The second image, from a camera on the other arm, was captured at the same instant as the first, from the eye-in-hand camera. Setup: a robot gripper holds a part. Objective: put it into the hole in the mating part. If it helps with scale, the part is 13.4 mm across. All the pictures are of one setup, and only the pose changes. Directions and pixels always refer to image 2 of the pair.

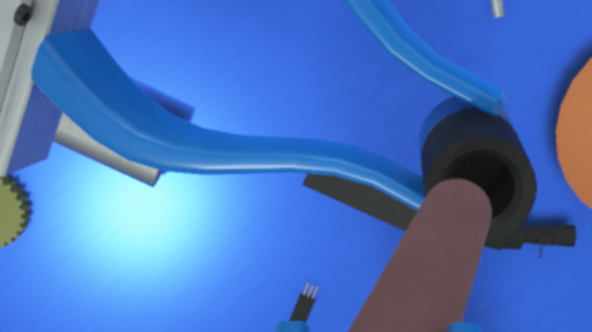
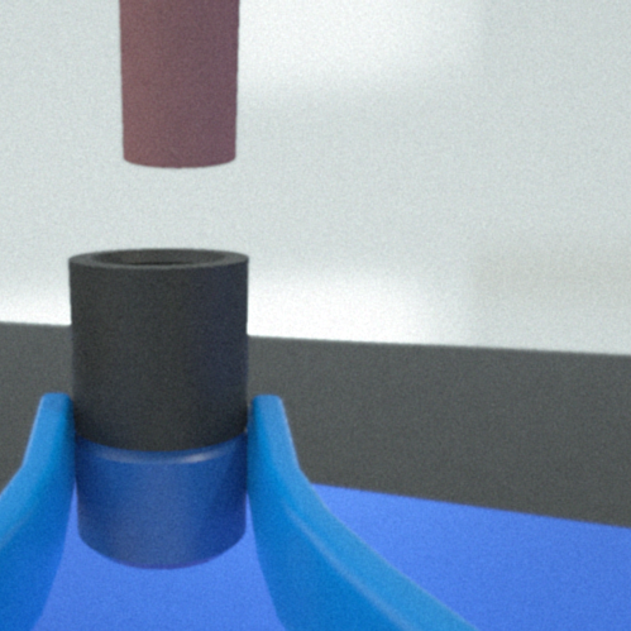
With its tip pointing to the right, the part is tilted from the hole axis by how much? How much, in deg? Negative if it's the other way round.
0
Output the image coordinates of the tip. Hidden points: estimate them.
(179, 157)
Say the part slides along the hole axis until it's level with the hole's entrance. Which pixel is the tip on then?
(180, 261)
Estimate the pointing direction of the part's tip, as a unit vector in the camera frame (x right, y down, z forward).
[0.00, 0.92, 0.40]

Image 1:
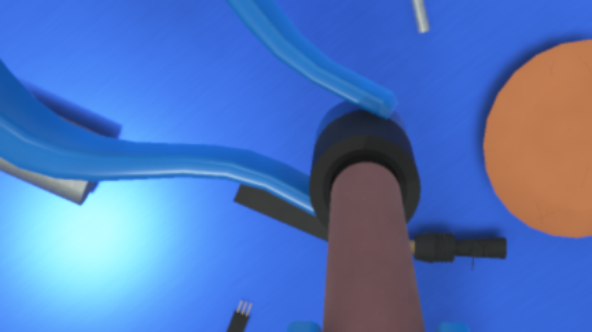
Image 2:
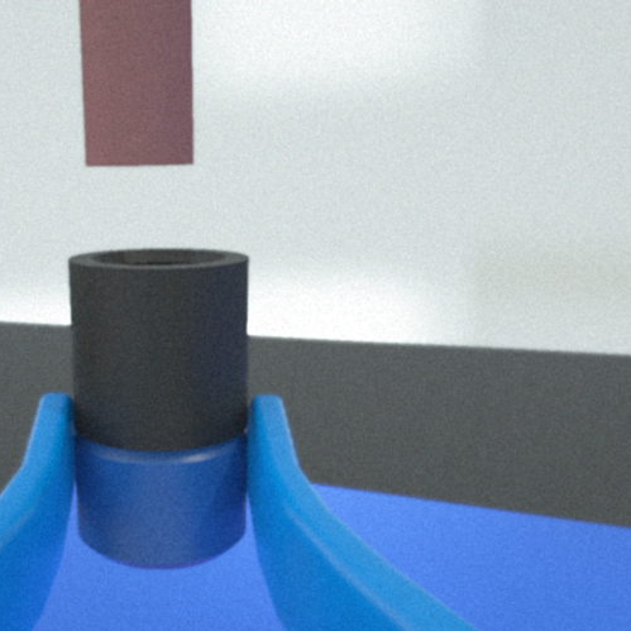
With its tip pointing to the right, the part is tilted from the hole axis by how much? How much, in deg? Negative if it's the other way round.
+1
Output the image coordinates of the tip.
(139, 165)
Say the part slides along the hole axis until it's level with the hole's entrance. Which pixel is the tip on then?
(141, 258)
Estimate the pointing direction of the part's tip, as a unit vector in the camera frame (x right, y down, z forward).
[0.02, 0.98, 0.22]

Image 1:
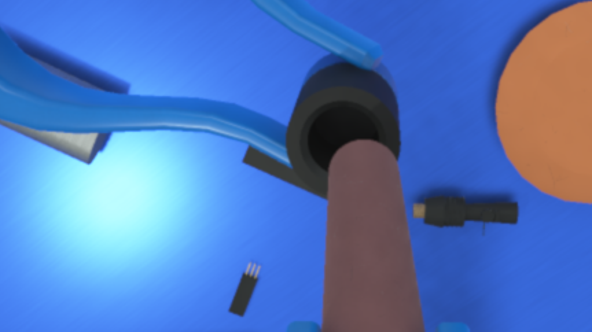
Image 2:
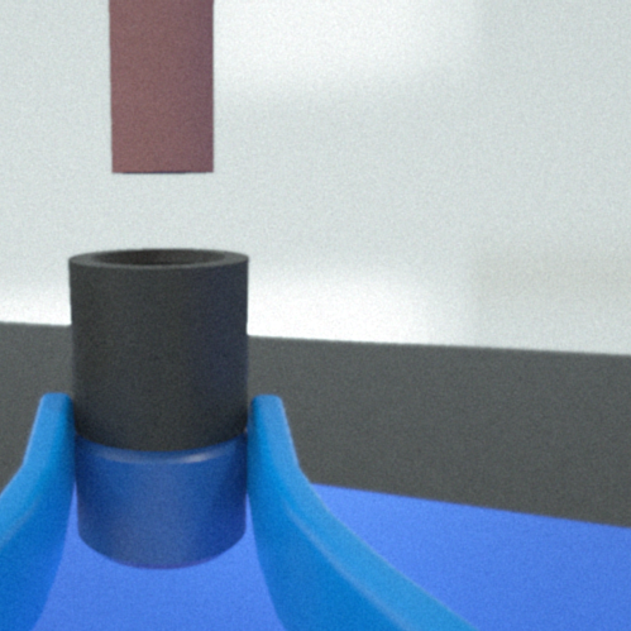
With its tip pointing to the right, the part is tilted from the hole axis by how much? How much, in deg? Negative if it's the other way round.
0
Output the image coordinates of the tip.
(162, 173)
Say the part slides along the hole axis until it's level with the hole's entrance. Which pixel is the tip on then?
(163, 252)
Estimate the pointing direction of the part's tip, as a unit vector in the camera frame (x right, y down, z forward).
[0.01, 0.99, 0.17]
